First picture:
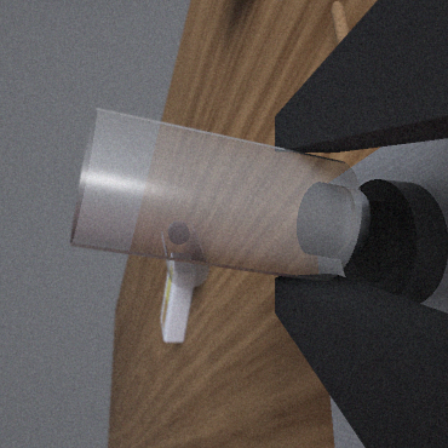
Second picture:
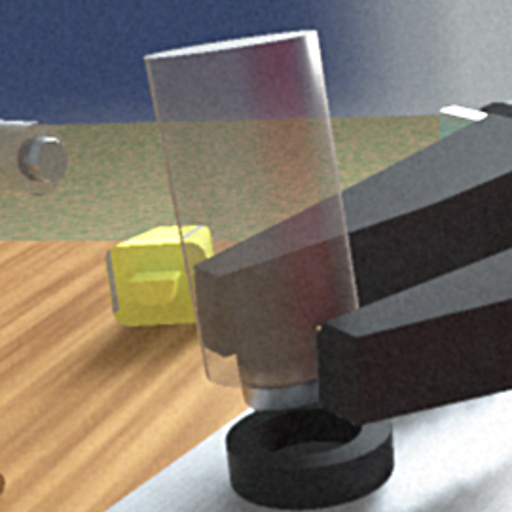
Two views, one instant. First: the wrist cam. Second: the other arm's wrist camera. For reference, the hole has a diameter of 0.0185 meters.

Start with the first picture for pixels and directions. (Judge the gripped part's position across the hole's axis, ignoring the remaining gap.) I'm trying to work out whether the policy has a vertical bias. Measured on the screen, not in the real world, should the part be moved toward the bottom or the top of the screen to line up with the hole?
Bottom
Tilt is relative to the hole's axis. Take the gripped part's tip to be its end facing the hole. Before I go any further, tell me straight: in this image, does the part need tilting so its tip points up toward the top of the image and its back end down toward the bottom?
Yes
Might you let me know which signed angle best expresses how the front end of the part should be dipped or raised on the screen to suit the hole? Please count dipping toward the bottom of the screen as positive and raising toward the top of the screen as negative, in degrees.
-5°
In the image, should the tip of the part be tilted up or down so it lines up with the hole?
up
